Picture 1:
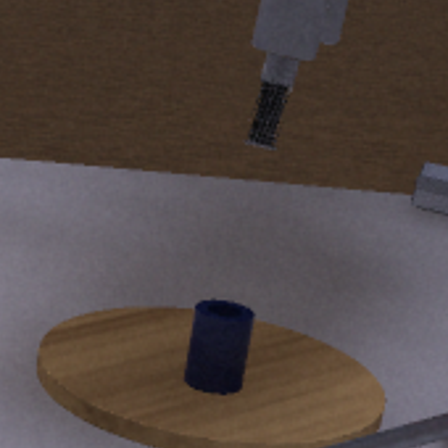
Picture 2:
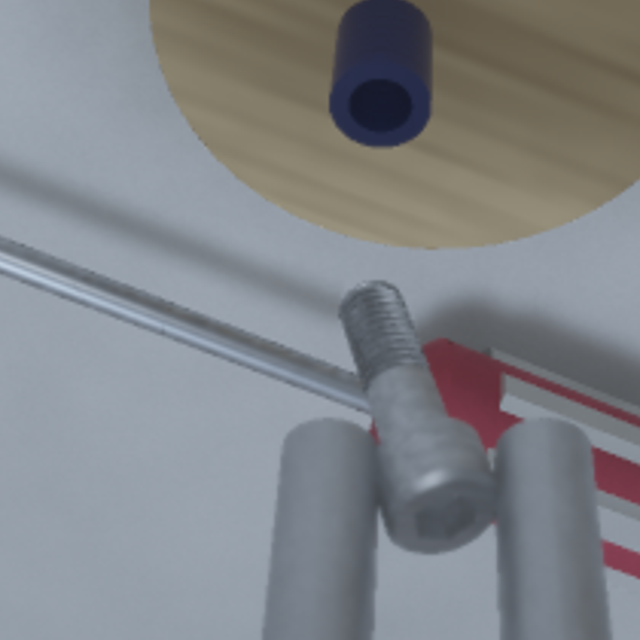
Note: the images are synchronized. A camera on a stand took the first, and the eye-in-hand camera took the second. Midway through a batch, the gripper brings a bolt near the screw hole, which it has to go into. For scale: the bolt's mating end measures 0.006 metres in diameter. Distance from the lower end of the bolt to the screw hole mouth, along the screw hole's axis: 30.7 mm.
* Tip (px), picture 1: (259, 146)
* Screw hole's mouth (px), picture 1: (225, 310)
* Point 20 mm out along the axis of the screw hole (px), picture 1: (243, 204)
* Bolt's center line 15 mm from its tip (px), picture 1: (282, 60)
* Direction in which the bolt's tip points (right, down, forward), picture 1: [-0.24, 0.95, 0.21]
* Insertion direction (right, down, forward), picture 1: [-0.13, 0.88, 0.45]
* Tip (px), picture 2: (370, 304)
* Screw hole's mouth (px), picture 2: (380, 105)
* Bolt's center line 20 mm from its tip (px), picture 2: (428, 470)
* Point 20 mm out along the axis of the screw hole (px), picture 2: (373, 220)
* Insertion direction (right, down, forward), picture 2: [0.01, -0.54, 0.84]
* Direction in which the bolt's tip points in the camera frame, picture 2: [-0.26, -0.54, 0.80]
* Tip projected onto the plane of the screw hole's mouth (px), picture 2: (381, 114)
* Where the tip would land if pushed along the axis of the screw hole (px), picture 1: (231, 311)

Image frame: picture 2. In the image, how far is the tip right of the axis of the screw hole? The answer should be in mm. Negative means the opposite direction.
0

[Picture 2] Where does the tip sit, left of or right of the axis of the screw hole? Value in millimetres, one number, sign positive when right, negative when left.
0

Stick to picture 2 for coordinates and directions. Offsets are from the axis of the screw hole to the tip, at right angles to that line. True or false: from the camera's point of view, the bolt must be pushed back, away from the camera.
False

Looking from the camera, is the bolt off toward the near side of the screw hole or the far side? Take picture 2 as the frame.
Far side

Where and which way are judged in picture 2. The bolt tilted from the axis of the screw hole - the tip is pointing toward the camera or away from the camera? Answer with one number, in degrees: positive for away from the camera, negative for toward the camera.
0

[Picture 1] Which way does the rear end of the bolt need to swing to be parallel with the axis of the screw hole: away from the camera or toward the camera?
Toward

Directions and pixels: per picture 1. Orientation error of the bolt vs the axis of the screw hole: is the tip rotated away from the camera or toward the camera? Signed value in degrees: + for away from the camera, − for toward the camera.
-15
